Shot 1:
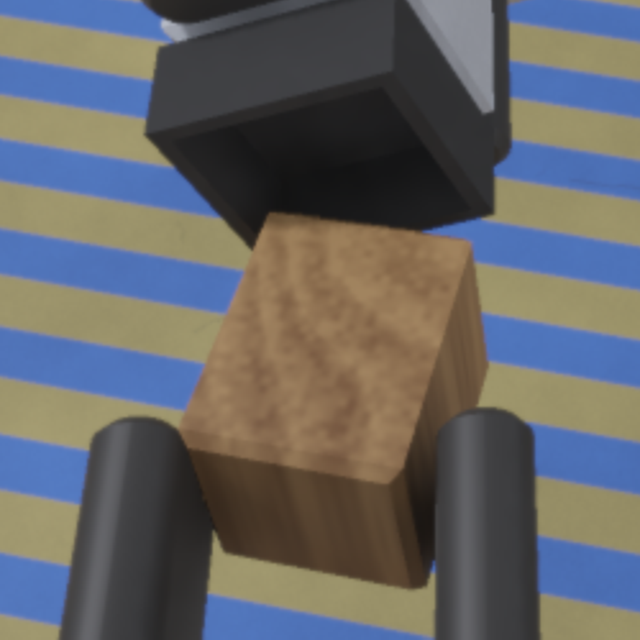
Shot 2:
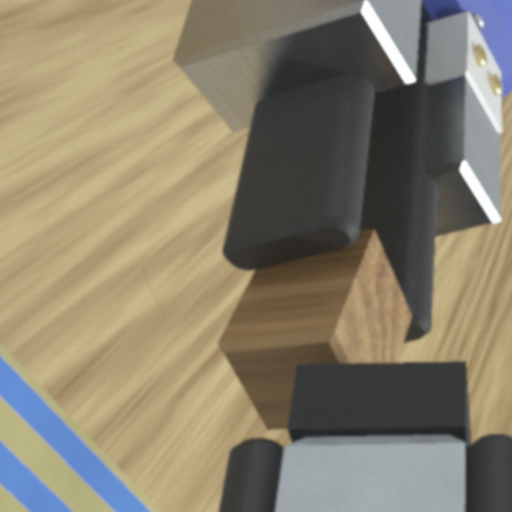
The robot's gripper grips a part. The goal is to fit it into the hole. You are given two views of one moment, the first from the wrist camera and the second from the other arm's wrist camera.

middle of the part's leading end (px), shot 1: (385, 282)
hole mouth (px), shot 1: (325, 176)
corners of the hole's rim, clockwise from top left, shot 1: (170, 140), (382, 86), (471, 209), (275, 255)
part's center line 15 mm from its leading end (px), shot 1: (327, 449)
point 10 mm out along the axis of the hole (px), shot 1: (317, 292)
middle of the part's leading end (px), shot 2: (297, 388)
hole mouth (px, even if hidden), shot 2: (388, 404)
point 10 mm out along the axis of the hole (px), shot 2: (393, 334)
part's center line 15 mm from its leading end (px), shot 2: (331, 303)
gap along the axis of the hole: 2.6 mm
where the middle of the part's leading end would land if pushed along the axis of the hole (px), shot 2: (294, 407)
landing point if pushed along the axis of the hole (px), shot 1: (386, 253)
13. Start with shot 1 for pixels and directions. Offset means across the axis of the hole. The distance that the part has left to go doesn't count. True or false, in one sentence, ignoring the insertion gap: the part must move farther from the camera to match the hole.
False, it must not move farther from the camera.
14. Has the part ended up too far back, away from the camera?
Yes
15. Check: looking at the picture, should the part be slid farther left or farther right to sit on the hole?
Farther left
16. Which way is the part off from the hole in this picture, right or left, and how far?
Right, 5.1 mm
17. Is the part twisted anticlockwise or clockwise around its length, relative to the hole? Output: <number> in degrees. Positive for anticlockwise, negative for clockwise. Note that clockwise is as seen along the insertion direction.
-16
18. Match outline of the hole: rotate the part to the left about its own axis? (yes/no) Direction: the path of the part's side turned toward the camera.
yes
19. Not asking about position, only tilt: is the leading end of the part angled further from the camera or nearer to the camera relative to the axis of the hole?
further
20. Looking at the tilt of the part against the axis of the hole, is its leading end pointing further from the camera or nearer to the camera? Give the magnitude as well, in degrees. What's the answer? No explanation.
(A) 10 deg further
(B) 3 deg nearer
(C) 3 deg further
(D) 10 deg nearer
C
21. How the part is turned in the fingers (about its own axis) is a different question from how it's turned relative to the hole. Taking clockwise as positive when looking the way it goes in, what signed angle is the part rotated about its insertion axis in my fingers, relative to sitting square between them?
-3°
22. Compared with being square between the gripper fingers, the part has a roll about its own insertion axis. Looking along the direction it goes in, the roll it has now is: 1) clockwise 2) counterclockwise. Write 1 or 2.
2
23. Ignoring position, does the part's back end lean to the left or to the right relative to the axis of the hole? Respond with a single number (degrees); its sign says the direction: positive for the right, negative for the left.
-15
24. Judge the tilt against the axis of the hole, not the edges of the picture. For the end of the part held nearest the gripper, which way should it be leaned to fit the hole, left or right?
right
